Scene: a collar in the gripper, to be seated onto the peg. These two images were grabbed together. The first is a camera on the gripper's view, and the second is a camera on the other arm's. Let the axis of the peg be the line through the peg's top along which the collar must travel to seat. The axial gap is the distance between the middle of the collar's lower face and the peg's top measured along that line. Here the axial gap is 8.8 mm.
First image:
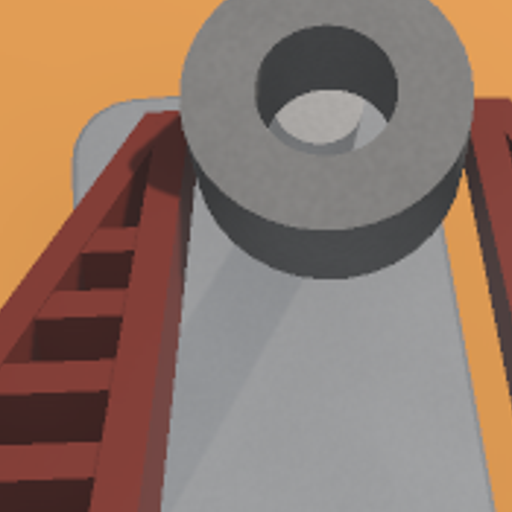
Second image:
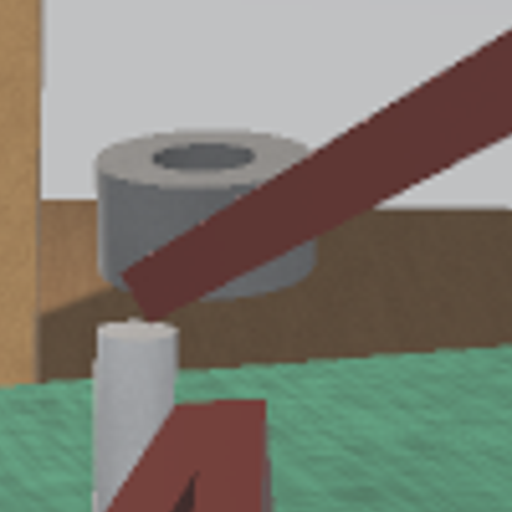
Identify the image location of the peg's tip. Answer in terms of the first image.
[318, 101]
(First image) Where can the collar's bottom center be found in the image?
[328, 149]
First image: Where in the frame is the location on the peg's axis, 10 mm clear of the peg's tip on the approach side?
[325, 58]
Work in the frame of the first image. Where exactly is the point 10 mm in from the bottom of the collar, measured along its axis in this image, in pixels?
[326, 105]
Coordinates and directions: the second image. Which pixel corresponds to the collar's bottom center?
[206, 267]
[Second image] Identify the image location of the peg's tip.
[136, 330]
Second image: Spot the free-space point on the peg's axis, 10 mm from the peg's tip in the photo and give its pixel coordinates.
[138, 248]
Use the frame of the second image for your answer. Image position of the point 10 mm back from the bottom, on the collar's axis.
[204, 185]
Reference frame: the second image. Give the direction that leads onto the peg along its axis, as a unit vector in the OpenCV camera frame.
[-0.03, 0.99, 0.13]
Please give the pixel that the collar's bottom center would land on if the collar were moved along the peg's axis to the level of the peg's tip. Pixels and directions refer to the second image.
[204, 339]
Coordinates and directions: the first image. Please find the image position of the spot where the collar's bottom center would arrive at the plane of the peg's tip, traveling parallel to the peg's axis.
[321, 182]
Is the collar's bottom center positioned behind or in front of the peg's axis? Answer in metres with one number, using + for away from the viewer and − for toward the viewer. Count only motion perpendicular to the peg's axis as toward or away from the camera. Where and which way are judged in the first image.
-0.0088
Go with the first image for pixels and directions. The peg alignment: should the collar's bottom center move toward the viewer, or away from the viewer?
away
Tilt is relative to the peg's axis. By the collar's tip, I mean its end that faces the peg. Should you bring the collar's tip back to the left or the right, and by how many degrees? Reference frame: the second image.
The left, 3°
